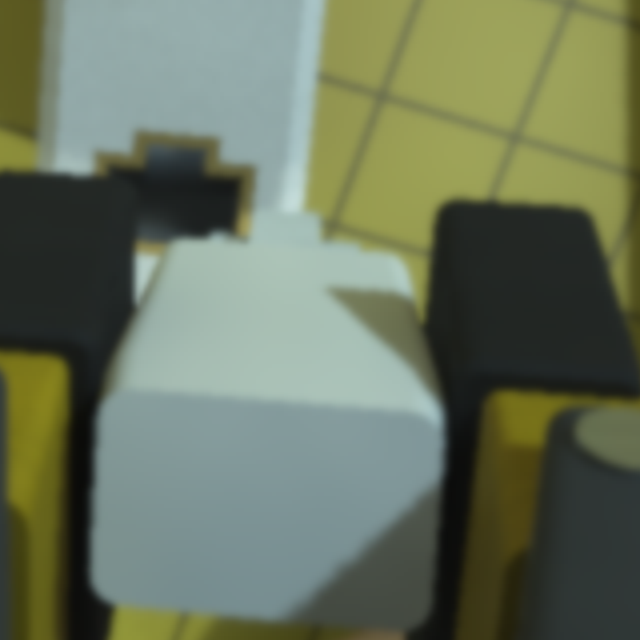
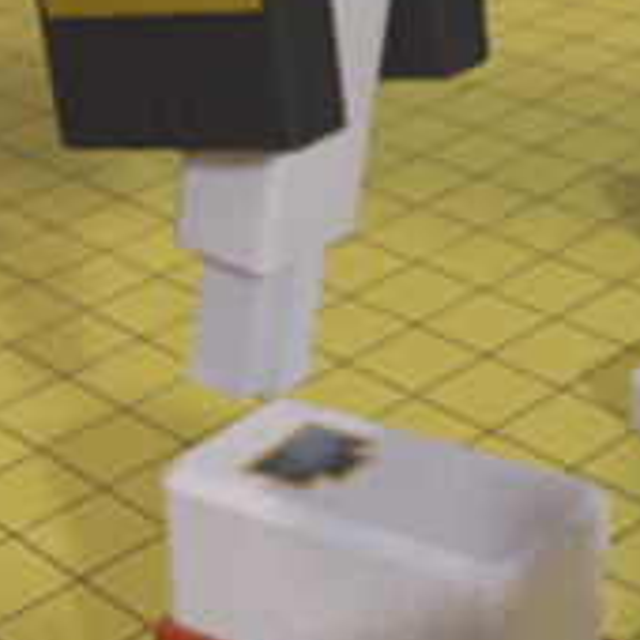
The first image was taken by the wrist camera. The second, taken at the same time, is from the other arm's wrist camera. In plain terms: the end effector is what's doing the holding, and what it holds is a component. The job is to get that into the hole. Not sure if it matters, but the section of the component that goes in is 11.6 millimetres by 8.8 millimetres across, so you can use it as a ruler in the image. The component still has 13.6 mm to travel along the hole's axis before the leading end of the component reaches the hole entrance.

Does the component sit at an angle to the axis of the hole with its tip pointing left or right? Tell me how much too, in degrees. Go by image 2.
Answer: 9° left
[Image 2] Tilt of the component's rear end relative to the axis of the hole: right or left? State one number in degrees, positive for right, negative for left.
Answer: +9
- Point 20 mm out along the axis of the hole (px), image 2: (302, 283)
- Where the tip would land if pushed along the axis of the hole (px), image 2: (252, 490)
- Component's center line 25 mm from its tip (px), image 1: (276, 361)
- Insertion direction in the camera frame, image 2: [0.04, 0.89, 0.46]
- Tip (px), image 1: (282, 279)
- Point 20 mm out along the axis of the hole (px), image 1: (156, 293)
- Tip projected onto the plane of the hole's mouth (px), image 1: (281, 222)
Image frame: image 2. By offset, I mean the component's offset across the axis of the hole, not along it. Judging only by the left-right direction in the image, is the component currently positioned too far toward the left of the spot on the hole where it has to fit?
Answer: Yes
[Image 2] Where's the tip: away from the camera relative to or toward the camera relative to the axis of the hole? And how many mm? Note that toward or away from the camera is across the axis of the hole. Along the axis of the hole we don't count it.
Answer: 7.5 mm toward
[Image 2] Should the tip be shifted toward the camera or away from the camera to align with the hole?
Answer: Away
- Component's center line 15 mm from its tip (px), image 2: (264, 238)
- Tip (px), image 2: (247, 372)
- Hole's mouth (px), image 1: (171, 207)
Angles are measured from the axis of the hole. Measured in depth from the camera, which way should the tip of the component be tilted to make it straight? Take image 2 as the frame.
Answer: Toward the camera
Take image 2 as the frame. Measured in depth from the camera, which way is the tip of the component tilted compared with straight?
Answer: Away from the camera
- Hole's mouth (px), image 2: (307, 455)
